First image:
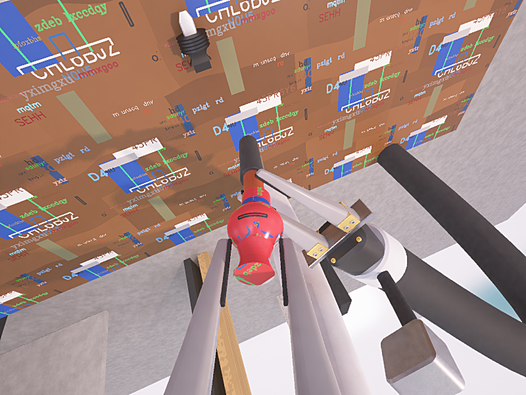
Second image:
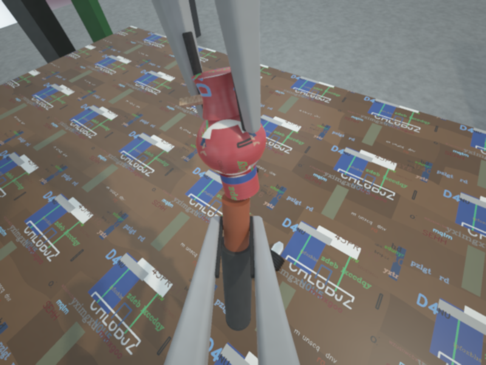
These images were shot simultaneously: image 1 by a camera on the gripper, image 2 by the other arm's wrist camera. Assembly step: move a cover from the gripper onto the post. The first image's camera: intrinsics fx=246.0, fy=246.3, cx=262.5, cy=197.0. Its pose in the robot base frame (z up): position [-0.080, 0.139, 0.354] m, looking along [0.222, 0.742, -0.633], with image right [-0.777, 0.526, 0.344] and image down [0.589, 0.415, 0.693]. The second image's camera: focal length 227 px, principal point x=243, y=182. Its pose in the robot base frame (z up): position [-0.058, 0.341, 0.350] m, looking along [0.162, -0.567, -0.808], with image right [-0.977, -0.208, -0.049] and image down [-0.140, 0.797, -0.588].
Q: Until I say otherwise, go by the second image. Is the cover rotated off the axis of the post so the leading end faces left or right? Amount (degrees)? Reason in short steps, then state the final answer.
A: Leading end at x=241, y=189
50 mm back along its center line: x=222, y=102
If it were straight, that would be at x=241, y=100
The difference has a component of 19.1 px left
At about 2.14 px/mm, that's 19.1 / 2.14 = 8.9 mm
Its back end leans asin(8.9 / 50) = 10° that way, so its leading end points right
Answer: Right, 10°
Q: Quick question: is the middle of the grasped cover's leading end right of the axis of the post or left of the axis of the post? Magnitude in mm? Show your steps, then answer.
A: Leading end at x=241, y=189, post at x=235, y=198
Gap along the axis ≈ 4.6 mm
Pushed straight on, it lands at x=241, y=195
Its miss has a component of 6.2 px right
Scale that way ≈ 1.69 px/mm
Offset = 6.2 / 1.69 = 3.7 mm
Answer: Right, 3.7 mm
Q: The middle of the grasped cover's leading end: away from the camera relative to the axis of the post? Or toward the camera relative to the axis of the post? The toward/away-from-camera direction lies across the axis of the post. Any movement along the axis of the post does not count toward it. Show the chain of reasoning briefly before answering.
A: The second image: leading end at x=241, y=189, post at x=235, y=198
The first image: leading end at x=256, y=197, post at x=255, y=199
Let g be the gap along the axis, d the offset away from the second image's camera, and s the offset to the right in the second image
s ≈ 3.7 mm
In the second image it looks 5.2 mm out along the axis: 0.81 g + 0.58 d - 0.01 s = 5.2
In the first image it looks -1.4 mm out along the axis: 0.52 g - 0.59 d - 0.62 s = -1.4
Solving: g = 4.6 mm, d = 2.6 mm
Answer: Away
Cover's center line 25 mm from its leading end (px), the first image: x=255, y=222
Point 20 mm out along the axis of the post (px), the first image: x=257, y=215
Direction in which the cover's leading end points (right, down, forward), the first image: [-0.01, -0.64, 0.77]
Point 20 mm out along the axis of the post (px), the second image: x=235, y=167
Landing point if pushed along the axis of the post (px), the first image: x=255, y=194
